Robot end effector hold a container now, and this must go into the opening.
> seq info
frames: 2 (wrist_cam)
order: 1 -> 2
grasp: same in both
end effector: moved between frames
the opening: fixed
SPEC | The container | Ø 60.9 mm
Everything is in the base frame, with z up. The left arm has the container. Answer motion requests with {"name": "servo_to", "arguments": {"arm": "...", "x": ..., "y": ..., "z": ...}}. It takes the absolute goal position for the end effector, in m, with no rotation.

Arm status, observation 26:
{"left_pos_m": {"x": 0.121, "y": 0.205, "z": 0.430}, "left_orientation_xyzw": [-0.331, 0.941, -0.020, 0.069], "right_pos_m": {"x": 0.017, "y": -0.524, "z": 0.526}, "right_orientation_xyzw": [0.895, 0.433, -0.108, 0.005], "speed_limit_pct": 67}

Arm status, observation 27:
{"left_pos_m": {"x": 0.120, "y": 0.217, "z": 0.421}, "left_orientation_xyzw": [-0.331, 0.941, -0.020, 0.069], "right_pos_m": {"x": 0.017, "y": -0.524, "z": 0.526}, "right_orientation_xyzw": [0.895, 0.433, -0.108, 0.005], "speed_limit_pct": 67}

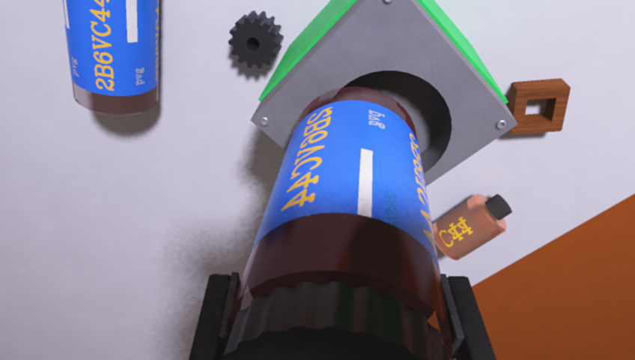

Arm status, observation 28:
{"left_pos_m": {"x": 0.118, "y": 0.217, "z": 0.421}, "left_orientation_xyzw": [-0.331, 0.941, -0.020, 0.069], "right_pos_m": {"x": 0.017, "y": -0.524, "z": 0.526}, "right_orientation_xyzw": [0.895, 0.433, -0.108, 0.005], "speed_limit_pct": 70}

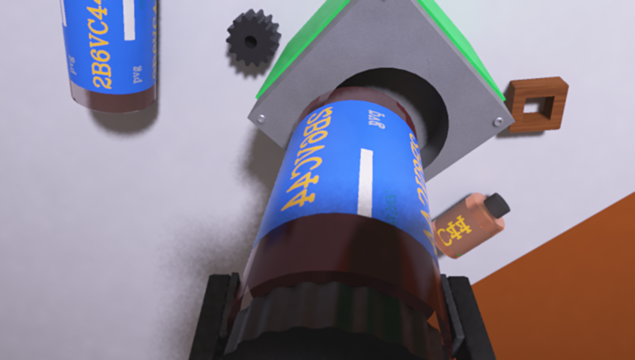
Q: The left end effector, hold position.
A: {"name": "servo_to", "arguments": {"arm": "left", "x": 0.118, "y": 0.217, "z": 0.421}}
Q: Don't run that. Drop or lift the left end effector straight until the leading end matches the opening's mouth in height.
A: {"name": "servo_to", "arguments": {"arm": "left", "x": 0.118, "y": 0.217, "z": 0.413}}
